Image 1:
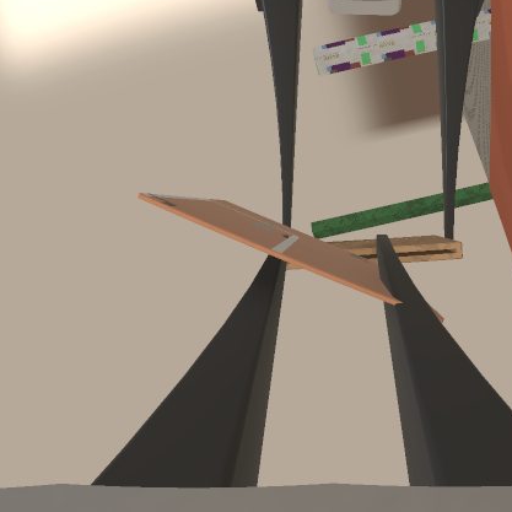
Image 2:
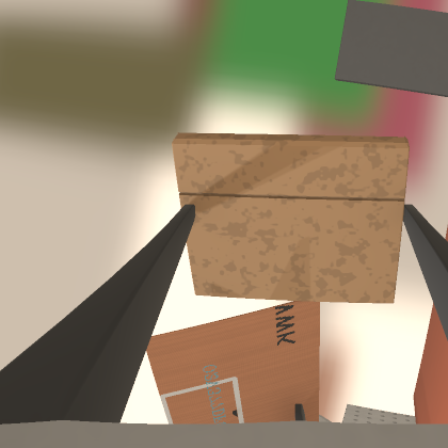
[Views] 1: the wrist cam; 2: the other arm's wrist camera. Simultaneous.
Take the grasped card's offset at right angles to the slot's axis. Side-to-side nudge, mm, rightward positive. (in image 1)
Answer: 17.4 mm
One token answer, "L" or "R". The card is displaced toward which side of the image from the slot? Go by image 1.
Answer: L
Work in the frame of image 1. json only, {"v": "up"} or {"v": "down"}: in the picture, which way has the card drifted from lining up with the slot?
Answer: {"v": "up"}
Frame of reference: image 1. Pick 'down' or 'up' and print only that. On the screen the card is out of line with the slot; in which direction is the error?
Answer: up
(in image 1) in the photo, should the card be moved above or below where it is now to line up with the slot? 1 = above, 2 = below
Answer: 2
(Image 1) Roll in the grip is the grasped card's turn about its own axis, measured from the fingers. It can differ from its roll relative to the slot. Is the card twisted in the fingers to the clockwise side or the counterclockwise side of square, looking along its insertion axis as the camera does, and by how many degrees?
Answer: the clockwise side, 23 degrees
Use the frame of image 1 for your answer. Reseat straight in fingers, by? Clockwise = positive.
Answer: -23°
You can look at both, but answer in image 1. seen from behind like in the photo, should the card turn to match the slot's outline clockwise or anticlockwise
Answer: anticlockwise
